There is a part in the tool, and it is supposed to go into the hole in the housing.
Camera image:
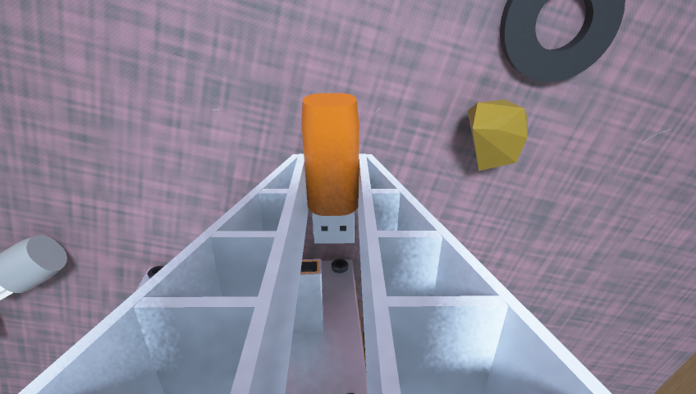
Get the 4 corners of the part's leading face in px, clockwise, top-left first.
(314, 234), (354, 234), (354, 243), (313, 244)

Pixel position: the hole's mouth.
(297, 267)

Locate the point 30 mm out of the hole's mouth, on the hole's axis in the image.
(290, 180)

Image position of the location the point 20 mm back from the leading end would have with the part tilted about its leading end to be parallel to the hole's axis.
(333, 179)

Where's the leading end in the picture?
(334, 239)

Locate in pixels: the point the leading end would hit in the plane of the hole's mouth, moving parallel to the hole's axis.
(334, 264)

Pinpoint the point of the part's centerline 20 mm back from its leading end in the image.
(332, 181)

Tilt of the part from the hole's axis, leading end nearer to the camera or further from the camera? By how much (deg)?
3° further

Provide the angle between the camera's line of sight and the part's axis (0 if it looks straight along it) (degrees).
51
